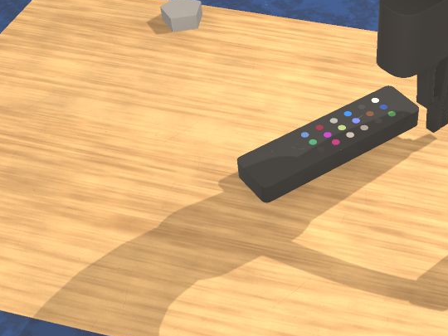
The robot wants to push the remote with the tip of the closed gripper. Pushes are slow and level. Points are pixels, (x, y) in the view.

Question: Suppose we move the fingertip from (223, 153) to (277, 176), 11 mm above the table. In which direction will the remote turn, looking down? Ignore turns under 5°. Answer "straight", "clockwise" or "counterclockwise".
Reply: counterclockwise
